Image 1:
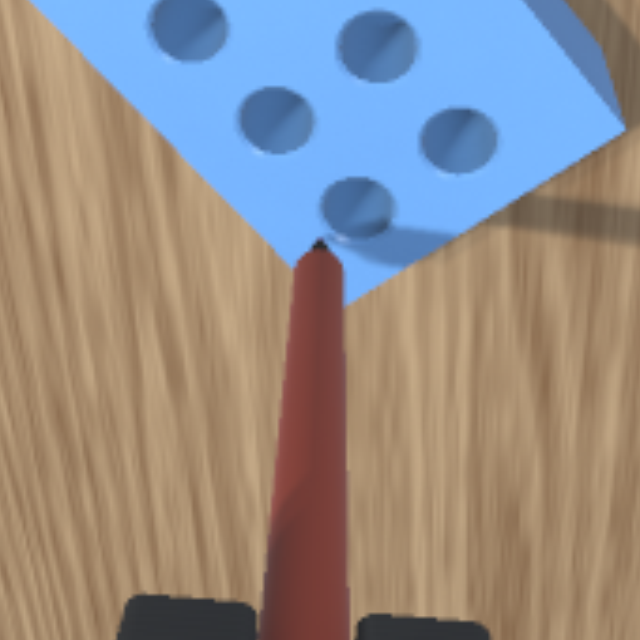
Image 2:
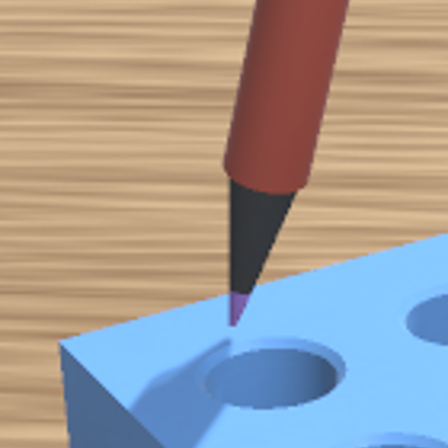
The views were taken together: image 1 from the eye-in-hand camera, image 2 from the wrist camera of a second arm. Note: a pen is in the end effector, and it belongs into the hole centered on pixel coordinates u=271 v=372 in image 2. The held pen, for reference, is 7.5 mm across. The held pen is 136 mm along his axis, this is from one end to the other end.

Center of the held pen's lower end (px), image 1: [320, 238]
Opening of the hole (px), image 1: [358, 211]
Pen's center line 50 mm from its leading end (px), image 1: [315, 369]
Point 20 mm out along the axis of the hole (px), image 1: [352, 283]
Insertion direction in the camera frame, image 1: [0.09, -0.50, 0.86]
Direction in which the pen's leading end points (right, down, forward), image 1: [0.04, -0.27, 0.96]
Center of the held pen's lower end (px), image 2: [232, 324]
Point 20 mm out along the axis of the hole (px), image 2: [258, 159]
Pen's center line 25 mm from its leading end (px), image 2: [285, 78]
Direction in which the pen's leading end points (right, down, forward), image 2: [-0.19, 0.85, 0.50]
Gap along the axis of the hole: 1.3 mm
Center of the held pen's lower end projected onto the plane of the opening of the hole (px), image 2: [233, 337]
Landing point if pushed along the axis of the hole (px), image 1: [320, 234]
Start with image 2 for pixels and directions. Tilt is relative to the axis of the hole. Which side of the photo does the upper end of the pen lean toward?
The right.
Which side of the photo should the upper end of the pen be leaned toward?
The left.
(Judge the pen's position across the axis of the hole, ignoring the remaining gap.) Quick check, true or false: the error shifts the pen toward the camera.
False
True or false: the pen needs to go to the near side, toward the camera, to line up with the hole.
True
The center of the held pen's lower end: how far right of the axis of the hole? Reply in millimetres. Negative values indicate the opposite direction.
-3.1
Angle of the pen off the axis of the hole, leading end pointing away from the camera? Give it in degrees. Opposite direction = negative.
7
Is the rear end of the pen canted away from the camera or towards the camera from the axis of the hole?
Towards
